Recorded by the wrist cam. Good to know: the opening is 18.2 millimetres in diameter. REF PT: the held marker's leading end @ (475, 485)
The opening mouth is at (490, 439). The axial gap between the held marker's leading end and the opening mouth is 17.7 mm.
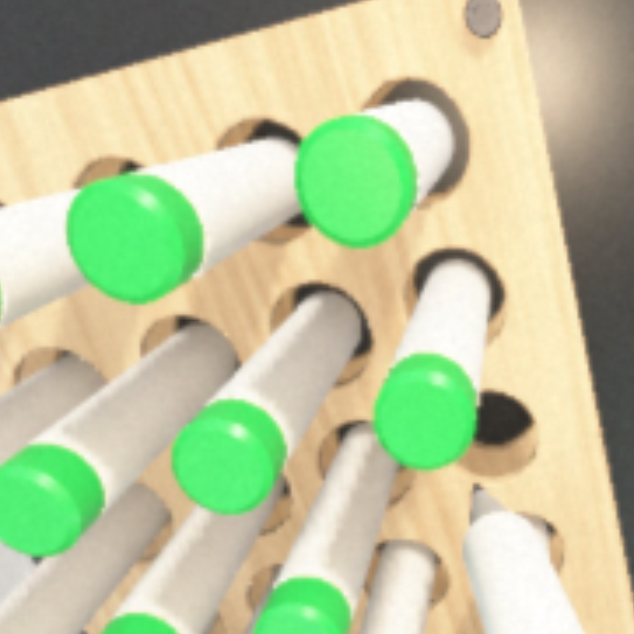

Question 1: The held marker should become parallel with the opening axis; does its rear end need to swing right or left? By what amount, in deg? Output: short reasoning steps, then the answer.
Leading end at (475, 485)
50 mm back along its center line: (530, 626)
If it were straight, that would be at (461, 627)
The difference has a component of 68.8 px right
At about 7.58 px/mm, that's 68.8 / 7.58 = 9.1 mm
Its rear end leans asin(9.1 / 50) = 10° that way, so its leading end points left
Answer: 10° left
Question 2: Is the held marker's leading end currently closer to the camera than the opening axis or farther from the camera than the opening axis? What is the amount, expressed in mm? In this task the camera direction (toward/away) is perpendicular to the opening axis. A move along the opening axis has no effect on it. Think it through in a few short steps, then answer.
Leading end at (475, 485), opening at (490, 439)
Gap along the axis ≈ 17.7 mm
Pushed straight in, it lands at (479, 451)
Its miss has a component of 13.3 px farther from the camera
Scale that way ≈ 5.07 px/mm
Offset = 13.3 / 5.07 = 2.6 mm
Answer: 2.6 mm farther
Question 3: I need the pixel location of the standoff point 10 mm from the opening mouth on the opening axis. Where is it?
(489, 457)
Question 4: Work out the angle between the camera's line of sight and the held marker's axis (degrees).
23
